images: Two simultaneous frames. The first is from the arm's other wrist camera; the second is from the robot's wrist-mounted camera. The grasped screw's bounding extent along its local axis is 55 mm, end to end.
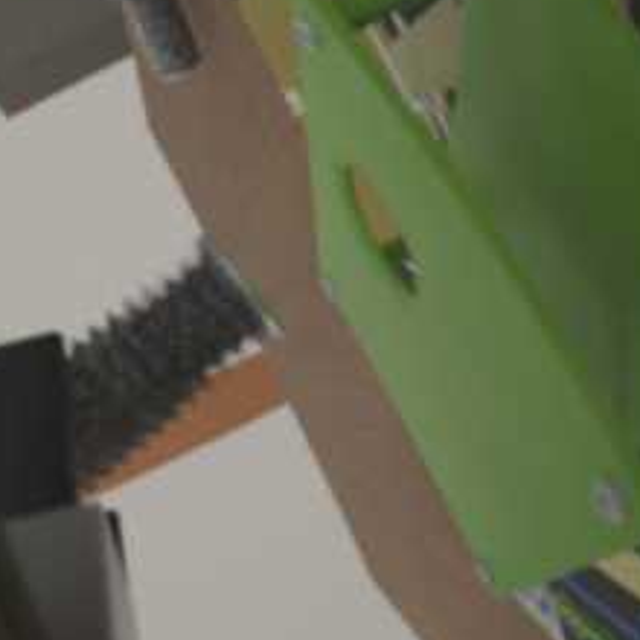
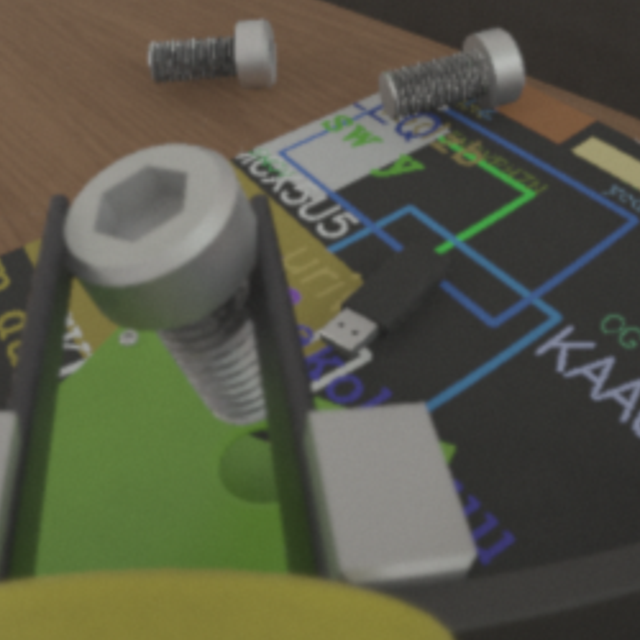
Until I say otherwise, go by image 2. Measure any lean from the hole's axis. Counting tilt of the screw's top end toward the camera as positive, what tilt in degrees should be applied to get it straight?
-4°

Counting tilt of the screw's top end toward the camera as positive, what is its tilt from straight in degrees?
4°

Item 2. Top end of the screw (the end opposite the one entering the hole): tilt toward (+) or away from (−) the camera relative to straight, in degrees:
4°

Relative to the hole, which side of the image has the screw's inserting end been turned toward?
Right

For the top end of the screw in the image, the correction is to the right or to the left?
right

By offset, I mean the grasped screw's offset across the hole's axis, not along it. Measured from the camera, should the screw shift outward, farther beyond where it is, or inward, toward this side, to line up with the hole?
Inward

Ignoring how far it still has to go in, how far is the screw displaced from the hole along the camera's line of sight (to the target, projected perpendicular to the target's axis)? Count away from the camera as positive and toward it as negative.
+6 mm

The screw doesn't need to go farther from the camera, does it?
No, it doesn't.
